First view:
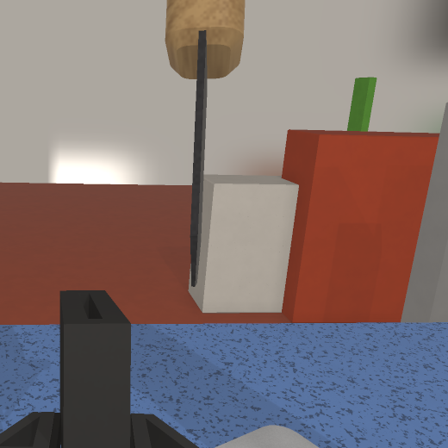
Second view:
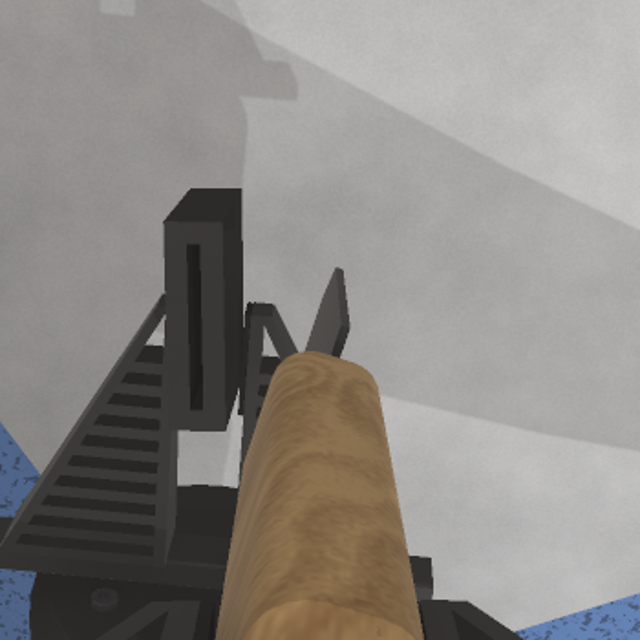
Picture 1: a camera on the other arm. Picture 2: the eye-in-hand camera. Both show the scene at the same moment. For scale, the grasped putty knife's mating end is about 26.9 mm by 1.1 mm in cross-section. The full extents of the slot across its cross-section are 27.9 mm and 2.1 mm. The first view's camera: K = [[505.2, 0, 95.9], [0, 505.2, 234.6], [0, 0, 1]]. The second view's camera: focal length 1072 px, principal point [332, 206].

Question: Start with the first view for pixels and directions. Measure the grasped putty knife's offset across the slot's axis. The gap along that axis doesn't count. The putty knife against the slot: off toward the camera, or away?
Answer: away
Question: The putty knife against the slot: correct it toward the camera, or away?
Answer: toward the camera
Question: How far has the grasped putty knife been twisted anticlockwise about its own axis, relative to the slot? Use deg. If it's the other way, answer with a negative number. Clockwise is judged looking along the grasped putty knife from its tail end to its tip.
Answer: -18
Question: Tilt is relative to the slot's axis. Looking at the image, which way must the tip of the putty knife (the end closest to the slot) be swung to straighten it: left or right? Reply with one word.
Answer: right
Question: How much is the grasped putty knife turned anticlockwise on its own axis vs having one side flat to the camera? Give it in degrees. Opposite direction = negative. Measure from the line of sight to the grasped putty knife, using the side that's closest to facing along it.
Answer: -2
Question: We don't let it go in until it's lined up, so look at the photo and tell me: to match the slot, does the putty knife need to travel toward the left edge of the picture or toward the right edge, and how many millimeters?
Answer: Toward the left edge, 18 mm
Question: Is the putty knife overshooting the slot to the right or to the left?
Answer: right
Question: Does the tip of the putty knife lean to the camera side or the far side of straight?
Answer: It leans to the camera side, by 4°.
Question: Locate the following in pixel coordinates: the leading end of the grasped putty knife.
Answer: [194, 284]
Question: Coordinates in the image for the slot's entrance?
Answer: [88, 303]
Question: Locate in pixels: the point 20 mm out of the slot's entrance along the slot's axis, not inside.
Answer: [89, 188]
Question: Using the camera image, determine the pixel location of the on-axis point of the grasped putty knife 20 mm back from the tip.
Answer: [199, 171]
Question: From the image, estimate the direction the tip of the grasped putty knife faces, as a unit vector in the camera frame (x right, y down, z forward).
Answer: [-0.05, 1.00, -0.04]
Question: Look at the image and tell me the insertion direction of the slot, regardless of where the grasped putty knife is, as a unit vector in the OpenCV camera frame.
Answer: [0.00, 1.00, 0.02]
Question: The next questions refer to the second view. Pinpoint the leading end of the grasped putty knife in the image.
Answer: [311, 336]
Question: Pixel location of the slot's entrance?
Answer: [195, 328]
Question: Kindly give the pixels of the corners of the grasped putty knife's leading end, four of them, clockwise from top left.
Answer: [323, 295], [326, 296], [299, 377], [296, 376]
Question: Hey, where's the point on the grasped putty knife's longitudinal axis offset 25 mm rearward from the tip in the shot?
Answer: [310, 389]
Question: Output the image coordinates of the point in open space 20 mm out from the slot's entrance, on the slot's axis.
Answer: [172, 374]
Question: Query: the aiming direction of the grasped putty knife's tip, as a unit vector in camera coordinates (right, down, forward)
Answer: [-0.02, -0.16, 0.99]
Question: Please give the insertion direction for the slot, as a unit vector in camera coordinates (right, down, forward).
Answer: [0.03, -0.21, 0.98]
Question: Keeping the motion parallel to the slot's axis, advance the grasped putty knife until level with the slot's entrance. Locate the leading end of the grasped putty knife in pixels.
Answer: [312, 330]
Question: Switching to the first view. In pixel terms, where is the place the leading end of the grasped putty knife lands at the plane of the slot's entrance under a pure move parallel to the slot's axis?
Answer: [194, 302]
